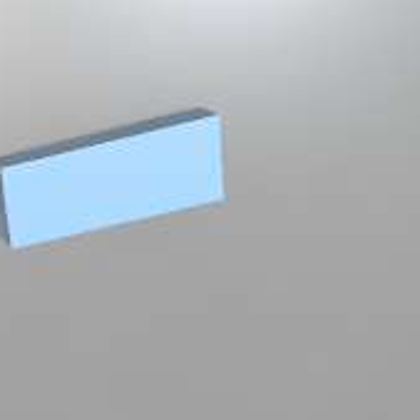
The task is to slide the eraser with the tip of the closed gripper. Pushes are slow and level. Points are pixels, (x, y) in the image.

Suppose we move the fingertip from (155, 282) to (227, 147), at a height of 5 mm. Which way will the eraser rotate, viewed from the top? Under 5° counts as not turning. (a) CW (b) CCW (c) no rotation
b

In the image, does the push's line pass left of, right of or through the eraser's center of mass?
Right of it

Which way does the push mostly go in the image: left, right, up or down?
up
